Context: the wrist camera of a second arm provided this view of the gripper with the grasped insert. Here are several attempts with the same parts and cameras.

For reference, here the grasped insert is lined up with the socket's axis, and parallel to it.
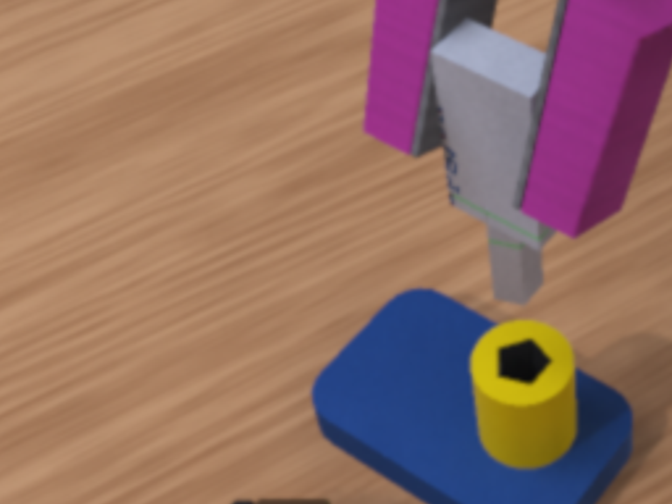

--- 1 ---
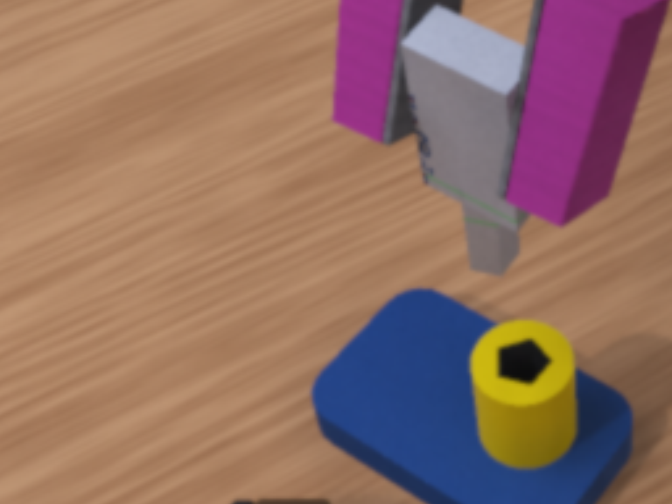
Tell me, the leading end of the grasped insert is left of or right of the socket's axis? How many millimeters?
2.6 mm left
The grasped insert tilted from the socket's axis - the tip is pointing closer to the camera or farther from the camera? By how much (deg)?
7° farther
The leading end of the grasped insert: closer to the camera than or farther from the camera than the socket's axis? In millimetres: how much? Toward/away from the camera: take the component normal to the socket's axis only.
1.2 mm farther
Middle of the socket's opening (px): [522, 361]
